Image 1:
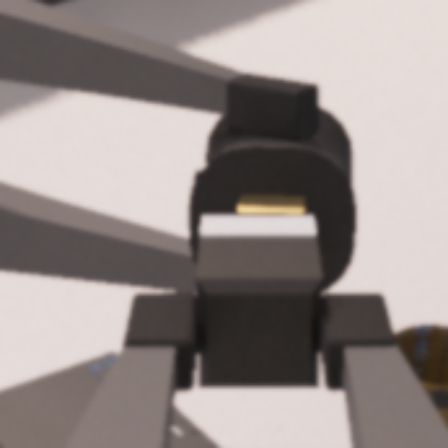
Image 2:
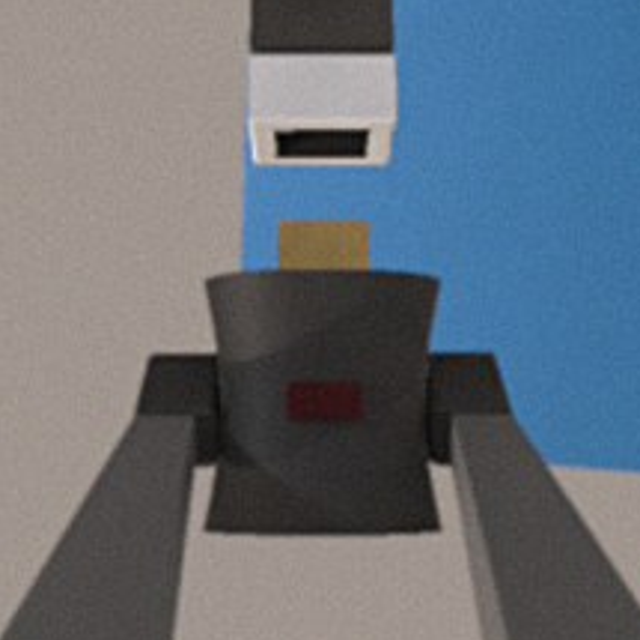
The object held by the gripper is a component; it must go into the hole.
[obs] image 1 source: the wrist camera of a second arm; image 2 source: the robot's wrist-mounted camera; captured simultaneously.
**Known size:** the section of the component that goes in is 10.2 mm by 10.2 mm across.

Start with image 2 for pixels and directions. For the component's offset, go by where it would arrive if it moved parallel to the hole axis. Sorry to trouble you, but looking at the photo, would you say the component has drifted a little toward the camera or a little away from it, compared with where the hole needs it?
away
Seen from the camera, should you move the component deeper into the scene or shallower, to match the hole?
Shallower
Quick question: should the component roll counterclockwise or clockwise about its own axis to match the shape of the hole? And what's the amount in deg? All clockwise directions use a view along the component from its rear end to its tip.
0°
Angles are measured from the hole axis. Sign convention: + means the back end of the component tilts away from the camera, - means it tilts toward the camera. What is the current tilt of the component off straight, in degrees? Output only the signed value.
+4
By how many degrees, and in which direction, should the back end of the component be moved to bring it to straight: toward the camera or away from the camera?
4°, toward the camera
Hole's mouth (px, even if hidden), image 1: (257, 265)
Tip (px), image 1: (270, 241)
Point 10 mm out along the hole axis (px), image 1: (256, 239)
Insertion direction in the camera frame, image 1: [0.00, 0.36, -0.93]
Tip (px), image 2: (322, 228)
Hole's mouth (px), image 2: (321, 144)
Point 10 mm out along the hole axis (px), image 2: (322, 228)
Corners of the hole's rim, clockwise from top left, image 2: (273, 129), (370, 129), (366, 158), (275, 158)
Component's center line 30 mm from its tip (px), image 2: (322, 493)
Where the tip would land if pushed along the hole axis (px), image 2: (321, 149)
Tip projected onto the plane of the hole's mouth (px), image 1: (271, 265)
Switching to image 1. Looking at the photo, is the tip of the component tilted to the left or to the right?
To the left.
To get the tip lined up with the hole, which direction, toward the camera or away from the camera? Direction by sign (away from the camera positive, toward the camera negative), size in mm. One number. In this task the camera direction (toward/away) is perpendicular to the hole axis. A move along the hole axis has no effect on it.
-0.1
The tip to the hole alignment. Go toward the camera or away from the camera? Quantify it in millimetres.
Toward, 0.1 mm
